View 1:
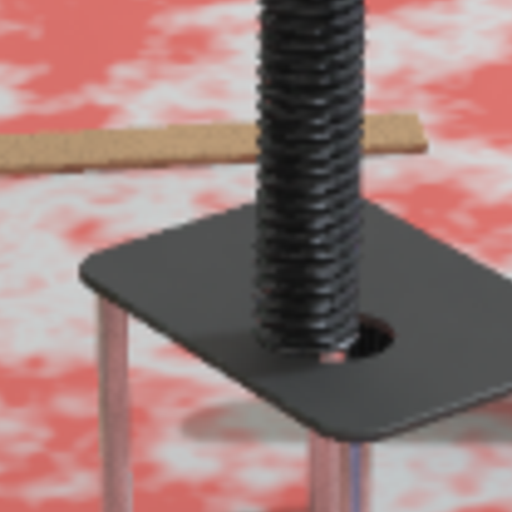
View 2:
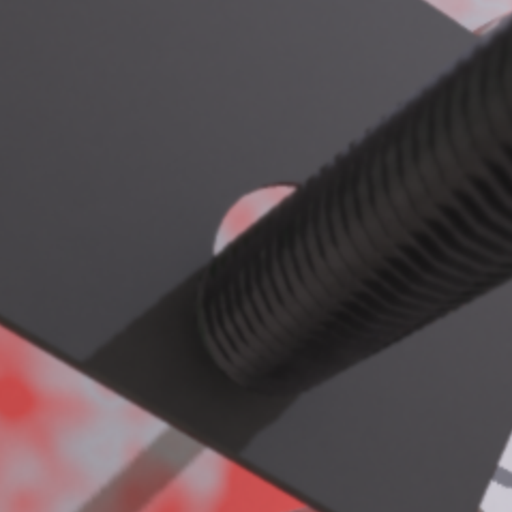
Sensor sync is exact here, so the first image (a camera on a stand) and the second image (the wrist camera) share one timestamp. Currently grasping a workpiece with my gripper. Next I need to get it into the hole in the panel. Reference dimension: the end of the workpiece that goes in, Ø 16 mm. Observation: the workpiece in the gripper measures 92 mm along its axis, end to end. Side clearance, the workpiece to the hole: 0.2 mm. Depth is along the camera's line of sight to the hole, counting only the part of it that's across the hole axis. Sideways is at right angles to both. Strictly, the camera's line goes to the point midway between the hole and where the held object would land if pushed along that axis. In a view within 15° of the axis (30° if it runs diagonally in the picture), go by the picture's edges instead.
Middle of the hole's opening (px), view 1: (340, 335)
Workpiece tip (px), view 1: (305, 336)
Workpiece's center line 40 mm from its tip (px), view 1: (310, 81)
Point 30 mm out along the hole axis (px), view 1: (339, 150)
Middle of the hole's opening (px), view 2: (294, 264)
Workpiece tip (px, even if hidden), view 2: (271, 315)
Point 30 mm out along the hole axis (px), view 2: (426, 188)
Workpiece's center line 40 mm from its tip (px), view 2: (456, 191)
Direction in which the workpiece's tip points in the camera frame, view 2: [-0.40, 0.29, 0.87]
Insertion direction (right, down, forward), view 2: [-0.40, 0.24, 0.88]
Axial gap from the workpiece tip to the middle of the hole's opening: 1.7 mm
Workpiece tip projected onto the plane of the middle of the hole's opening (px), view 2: (265, 318)
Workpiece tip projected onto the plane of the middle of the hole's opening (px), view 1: (306, 346)

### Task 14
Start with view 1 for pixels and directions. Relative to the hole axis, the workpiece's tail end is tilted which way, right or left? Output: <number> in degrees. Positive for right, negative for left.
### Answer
1

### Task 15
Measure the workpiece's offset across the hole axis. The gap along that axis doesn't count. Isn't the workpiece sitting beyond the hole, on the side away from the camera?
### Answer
No

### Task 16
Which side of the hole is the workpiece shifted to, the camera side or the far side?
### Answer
The camera side, 3.5 mm.

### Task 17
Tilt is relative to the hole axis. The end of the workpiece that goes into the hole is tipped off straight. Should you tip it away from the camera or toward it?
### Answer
away

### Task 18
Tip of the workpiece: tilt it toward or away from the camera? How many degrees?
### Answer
Away, 2°
